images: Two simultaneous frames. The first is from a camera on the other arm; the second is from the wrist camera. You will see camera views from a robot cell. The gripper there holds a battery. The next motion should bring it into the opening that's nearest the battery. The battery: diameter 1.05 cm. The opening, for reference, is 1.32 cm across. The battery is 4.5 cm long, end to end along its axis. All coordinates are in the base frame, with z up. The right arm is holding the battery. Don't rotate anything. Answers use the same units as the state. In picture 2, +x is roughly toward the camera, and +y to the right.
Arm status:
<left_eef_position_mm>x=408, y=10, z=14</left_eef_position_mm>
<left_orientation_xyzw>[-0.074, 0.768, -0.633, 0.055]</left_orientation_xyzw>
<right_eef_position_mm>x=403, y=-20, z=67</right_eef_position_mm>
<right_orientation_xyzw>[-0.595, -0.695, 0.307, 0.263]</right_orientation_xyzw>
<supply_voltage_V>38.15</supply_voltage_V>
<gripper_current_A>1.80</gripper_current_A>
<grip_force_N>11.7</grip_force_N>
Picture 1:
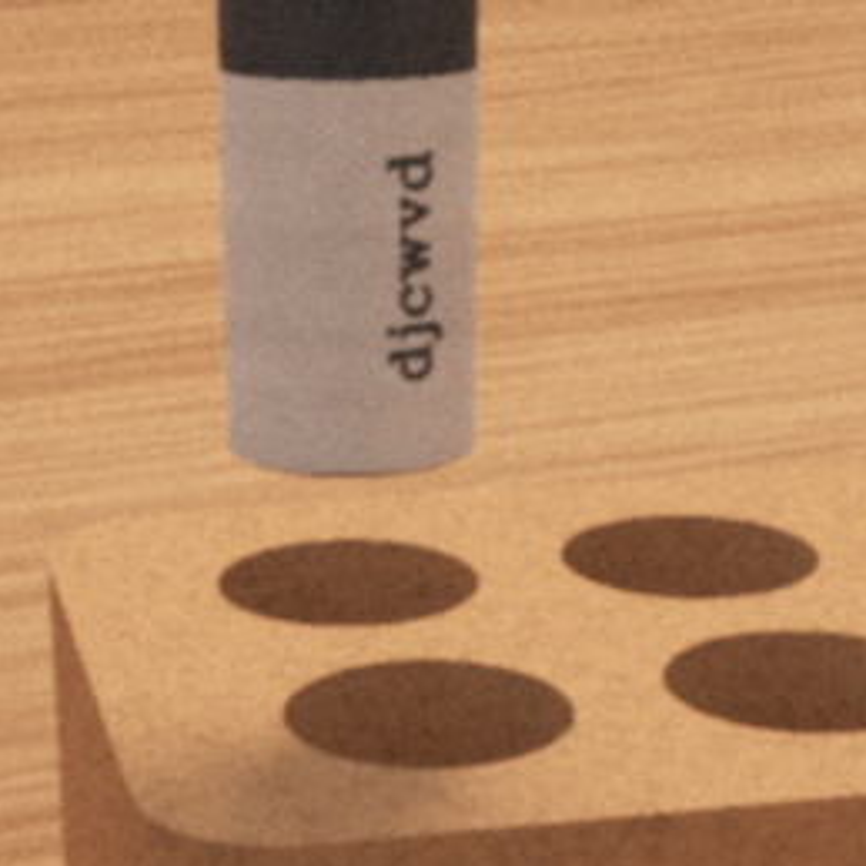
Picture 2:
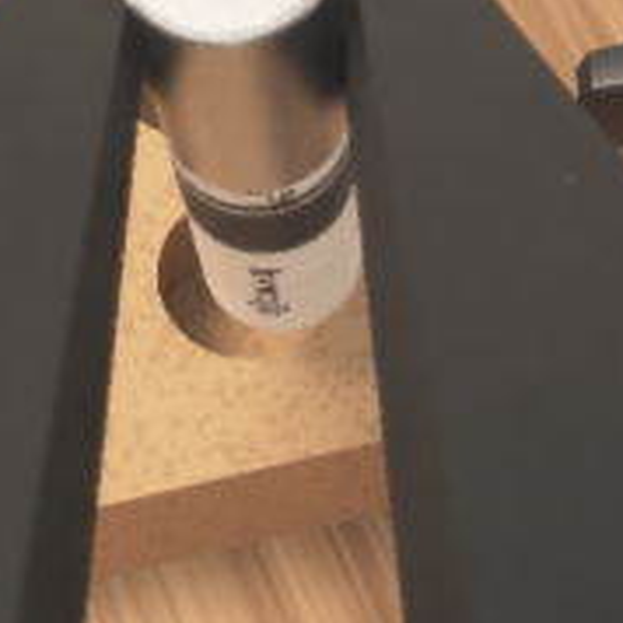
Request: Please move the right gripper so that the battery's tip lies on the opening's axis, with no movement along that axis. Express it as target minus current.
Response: x=-3, y=-3, z=0

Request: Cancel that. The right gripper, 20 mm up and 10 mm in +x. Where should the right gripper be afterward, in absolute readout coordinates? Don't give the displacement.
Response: x=413, y=-20, z=87
